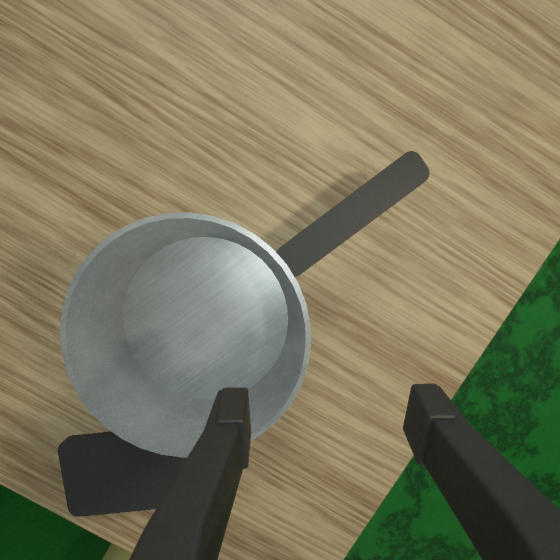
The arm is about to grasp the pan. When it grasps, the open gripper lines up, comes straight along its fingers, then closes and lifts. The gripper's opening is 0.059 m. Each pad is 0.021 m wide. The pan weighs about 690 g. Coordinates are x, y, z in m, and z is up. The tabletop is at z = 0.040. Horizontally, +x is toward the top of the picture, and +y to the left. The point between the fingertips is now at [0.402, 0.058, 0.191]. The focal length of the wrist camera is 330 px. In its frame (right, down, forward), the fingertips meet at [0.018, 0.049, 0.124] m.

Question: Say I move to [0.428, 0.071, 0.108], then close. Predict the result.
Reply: The fingers miss it, and close on air.

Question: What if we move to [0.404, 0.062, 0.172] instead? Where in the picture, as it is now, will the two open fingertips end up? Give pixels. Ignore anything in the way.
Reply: [243, 382] and [378, 380]

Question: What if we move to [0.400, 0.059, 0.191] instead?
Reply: [246, 415] and [403, 411]

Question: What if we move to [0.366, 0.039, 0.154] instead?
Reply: [293, 442] and [412, 440]

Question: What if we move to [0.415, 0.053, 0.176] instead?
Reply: [265, 362] and [405, 359]

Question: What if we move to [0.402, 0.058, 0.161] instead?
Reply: [255, 378] and [381, 376]

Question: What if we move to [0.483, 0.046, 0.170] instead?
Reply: [281, 199] and [421, 197]

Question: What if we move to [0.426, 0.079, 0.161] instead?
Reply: [209, 328] and [337, 325]
